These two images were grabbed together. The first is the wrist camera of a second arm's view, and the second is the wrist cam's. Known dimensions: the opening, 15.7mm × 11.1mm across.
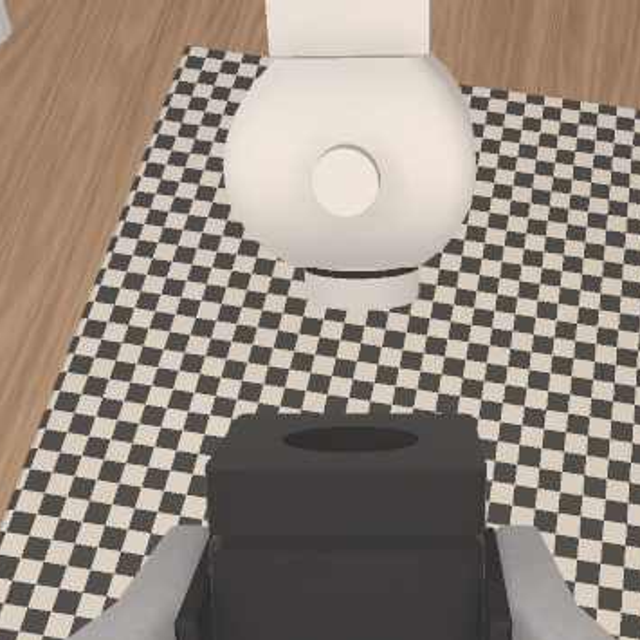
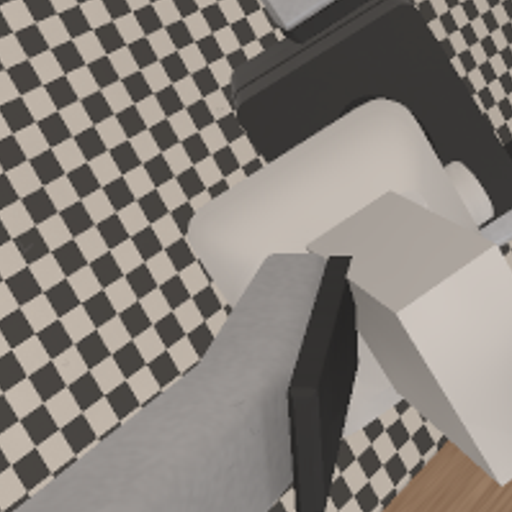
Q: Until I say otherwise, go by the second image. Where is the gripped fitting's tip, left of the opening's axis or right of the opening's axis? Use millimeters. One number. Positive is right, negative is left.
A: -11
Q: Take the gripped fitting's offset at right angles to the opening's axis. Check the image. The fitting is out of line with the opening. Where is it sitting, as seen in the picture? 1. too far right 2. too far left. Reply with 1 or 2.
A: 2
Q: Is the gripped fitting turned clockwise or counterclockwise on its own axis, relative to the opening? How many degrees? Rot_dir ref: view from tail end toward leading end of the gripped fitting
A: 3 degrees clockwise
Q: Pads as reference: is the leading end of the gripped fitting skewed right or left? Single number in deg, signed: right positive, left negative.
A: -24
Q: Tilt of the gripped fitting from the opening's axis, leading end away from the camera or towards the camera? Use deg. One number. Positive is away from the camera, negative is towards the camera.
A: 1
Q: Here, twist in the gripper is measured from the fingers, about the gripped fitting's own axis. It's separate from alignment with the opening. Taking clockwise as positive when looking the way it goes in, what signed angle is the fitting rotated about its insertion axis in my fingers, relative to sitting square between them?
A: -30°
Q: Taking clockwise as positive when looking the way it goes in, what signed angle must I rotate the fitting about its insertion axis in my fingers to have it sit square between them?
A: 30°
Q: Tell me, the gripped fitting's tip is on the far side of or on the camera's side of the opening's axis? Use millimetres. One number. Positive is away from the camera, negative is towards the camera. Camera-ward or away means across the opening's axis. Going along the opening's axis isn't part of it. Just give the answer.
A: 1
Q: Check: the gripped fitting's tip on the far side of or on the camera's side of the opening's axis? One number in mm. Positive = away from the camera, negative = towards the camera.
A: 1
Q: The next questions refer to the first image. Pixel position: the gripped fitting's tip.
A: (362, 298)
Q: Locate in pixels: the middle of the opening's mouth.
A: (351, 438)
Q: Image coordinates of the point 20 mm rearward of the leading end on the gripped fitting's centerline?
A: (356, 127)
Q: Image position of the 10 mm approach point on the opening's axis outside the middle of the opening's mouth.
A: (349, 352)
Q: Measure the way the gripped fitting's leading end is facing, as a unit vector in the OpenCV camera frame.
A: [0.02, 0.89, 0.45]
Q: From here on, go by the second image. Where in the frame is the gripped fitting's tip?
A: (311, 234)
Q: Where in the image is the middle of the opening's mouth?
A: (387, 154)
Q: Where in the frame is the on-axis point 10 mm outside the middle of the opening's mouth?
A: (399, 175)
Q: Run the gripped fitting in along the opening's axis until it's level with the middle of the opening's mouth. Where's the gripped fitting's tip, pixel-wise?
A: (301, 199)
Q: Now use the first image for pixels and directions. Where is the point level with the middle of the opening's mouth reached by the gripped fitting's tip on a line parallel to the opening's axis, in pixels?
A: (363, 414)
